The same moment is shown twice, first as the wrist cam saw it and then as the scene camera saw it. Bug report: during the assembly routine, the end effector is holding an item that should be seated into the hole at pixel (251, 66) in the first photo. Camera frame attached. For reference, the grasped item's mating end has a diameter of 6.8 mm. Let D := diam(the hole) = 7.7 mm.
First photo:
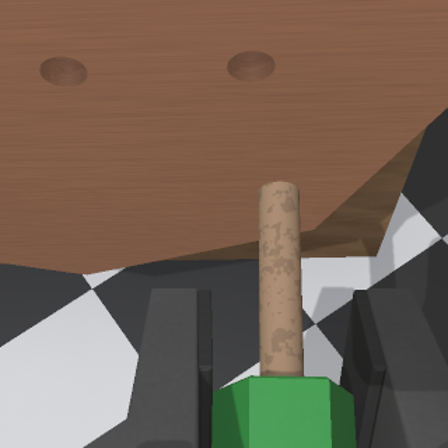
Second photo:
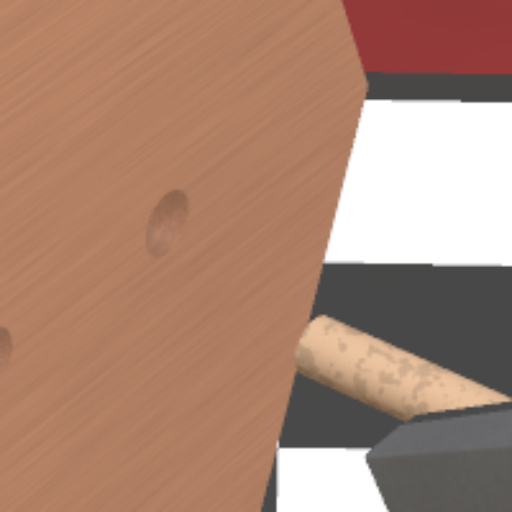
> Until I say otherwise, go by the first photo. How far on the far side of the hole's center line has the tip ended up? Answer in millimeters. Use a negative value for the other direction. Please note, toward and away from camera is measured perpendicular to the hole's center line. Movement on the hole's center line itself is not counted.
11.8
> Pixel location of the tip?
(278, 191)
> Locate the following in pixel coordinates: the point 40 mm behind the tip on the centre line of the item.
(282, 428)
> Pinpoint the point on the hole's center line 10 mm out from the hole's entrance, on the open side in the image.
(252, 120)
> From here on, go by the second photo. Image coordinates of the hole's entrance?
(167, 223)
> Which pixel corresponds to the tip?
(313, 344)
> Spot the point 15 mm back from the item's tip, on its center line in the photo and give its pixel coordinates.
(429, 397)
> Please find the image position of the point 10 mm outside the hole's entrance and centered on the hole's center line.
(243, 256)
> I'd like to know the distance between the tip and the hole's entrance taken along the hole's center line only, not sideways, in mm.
16.1 mm
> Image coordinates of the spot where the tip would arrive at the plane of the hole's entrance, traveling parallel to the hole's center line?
(192, 292)
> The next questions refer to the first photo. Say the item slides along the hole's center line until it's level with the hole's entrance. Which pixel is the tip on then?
(275, 109)
